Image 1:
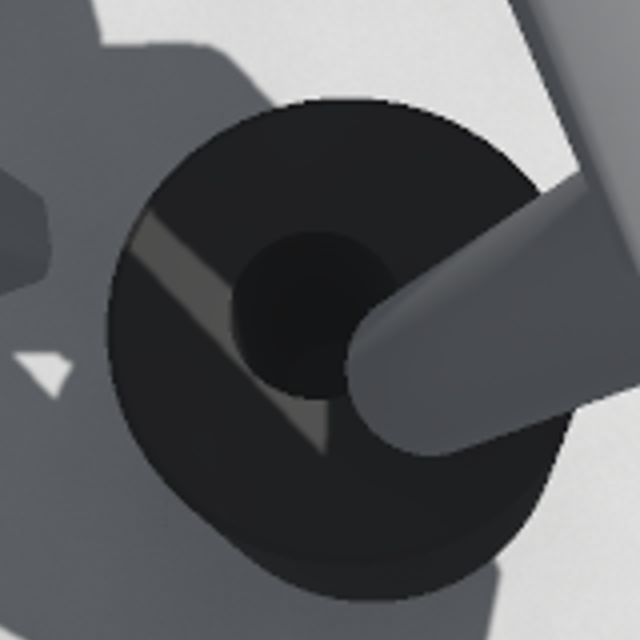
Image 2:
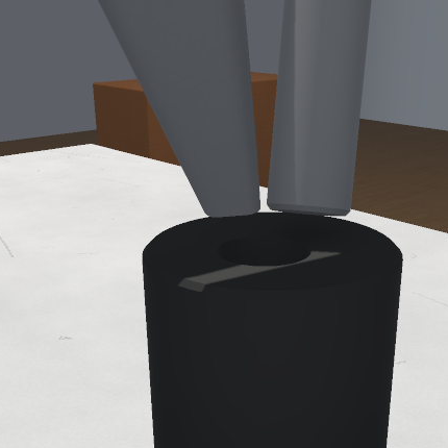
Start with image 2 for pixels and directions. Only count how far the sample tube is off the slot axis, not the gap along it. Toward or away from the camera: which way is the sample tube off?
Away from the camera
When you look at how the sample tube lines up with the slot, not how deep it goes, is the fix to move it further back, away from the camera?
No
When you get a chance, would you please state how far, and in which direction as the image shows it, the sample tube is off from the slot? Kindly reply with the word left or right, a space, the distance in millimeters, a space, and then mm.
right 8 mm
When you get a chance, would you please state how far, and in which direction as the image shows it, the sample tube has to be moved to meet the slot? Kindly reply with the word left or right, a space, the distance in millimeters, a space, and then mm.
left 8 mm
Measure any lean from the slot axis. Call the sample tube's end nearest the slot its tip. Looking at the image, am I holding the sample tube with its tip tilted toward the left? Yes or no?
Yes
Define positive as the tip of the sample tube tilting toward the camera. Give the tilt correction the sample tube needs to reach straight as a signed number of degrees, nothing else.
-17.7
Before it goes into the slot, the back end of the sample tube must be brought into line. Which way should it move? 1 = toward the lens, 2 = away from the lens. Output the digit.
1
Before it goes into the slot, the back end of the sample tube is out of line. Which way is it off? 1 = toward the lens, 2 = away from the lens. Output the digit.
2
